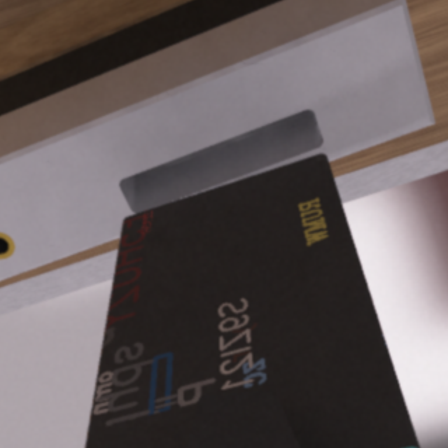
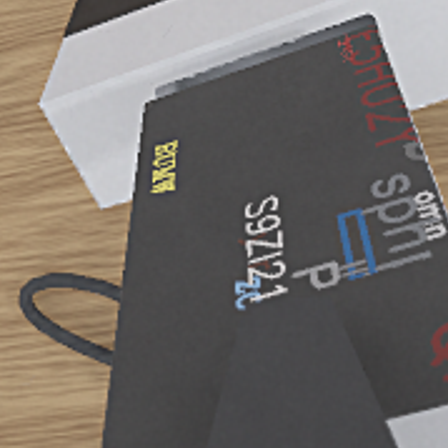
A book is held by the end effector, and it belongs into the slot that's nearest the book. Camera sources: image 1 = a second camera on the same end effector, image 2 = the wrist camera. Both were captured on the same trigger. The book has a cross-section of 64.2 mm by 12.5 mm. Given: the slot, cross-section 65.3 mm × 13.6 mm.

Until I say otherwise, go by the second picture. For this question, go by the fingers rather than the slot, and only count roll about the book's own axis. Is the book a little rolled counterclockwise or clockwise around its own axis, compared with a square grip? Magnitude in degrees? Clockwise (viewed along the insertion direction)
counterclockwise, 15°
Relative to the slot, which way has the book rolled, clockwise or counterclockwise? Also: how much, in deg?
clockwise, 1°
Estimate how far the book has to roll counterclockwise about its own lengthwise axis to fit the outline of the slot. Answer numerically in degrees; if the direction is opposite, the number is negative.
1
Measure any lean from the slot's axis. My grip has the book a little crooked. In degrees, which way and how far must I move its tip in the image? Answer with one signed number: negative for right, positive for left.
-2°
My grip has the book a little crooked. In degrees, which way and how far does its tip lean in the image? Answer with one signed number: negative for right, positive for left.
2°
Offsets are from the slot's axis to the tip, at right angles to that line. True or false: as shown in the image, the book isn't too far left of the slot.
False
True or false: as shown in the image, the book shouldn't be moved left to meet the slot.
True
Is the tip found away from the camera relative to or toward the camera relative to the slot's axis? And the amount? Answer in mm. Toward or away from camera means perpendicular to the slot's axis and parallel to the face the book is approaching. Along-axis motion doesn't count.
toward, 5 mm
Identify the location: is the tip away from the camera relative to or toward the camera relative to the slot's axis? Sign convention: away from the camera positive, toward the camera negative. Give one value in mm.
-5
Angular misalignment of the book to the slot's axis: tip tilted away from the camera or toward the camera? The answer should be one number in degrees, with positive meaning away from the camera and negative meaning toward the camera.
1
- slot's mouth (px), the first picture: (219, 163)
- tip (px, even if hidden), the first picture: (227, 202)
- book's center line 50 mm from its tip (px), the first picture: (233, 298)
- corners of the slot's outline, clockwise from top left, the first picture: (116, 181), (312, 107), (325, 145), (133, 215)
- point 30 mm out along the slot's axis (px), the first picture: (225, 208)
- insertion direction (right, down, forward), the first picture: [0.00, -0.54, 0.84]
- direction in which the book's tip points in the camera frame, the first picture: [0.03, -0.55, 0.84]
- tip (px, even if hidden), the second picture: (263, 83)
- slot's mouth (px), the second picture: (267, 71)
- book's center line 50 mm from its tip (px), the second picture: (275, 193)
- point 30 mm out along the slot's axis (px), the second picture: (270, 127)
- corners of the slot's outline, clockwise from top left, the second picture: (152, 88), (373, 11), (387, 53), (171, 126)
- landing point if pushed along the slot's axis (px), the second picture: (262, 54)
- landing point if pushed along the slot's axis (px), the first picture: (223, 178)
